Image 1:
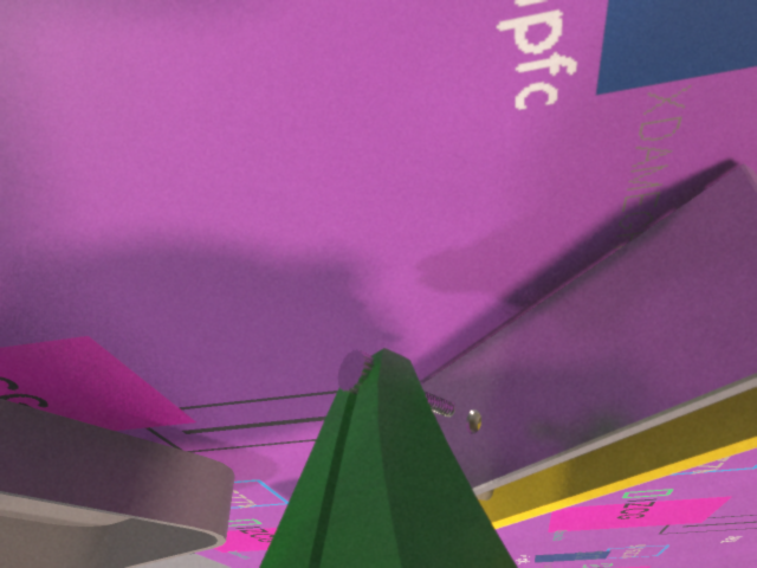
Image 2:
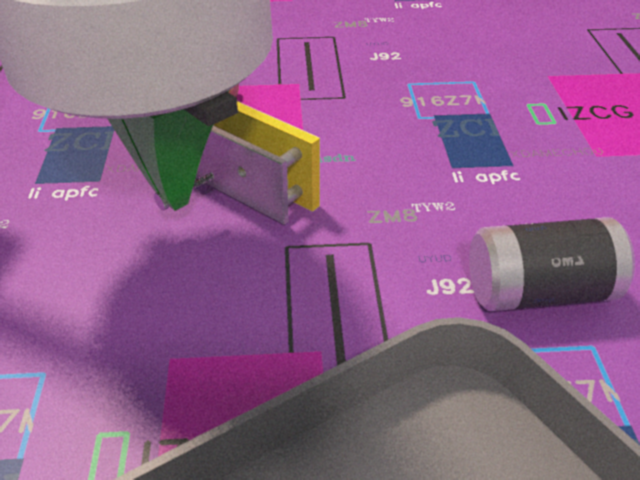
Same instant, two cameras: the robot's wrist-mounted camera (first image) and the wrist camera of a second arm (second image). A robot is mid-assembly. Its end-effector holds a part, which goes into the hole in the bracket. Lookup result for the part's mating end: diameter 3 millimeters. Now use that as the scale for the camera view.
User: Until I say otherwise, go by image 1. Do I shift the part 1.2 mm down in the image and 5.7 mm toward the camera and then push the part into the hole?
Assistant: No. That move goes the wrong way. Tilt the part's back end 6° down in the image and 8° away from the camera, pivoting on its tip. Move the part 1.2 mm down in the image and 5.7 mm away from the camera. Then slide it straight in.
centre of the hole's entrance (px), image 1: [473, 421]
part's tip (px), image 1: [450, 409]
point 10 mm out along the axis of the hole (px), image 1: [433, 412]
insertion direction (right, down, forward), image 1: [0.86, 0.29, 0.42]
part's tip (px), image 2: [212, 175]
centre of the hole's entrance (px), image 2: [241, 171]
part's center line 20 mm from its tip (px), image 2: [167, 197]
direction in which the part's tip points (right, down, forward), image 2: [0.75, -0.46, 0.48]
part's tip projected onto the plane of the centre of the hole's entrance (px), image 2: [230, 163]
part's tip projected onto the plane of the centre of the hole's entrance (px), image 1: [492, 419]
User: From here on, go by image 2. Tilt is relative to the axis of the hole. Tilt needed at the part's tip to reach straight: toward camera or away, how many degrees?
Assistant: Away, 8°
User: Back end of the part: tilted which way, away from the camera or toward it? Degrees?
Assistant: Away from the camera, 8°
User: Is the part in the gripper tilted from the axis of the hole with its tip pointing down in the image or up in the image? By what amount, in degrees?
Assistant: down, 5°
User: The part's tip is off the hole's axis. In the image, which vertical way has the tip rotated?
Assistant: Down
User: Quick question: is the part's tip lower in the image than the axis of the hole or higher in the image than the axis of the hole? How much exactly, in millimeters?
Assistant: higher, 5.0 mm
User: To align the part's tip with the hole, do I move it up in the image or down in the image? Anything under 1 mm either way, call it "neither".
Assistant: down
